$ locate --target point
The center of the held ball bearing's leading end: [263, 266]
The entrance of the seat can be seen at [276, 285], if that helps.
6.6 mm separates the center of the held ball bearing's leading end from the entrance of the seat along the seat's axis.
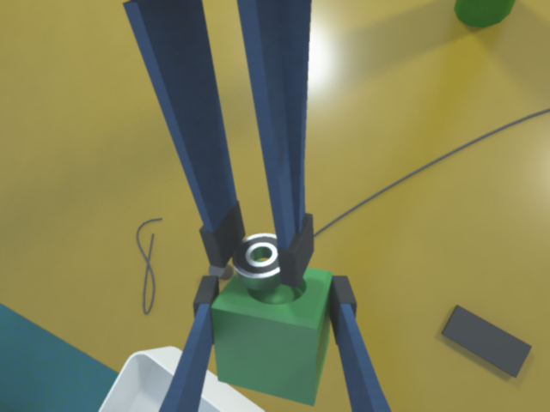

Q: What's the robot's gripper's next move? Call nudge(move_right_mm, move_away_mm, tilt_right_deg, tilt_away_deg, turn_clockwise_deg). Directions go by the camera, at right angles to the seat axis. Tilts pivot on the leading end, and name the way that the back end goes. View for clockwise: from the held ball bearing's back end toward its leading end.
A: nudge(5.9, -6.4, 5, 16, 0)
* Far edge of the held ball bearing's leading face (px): [262, 245]
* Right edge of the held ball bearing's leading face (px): [292, 263]
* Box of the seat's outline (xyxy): [246, 268, 306, 304]
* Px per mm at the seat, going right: 2.1
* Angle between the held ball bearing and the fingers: 0 degrees
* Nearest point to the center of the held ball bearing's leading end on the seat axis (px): [276, 273]
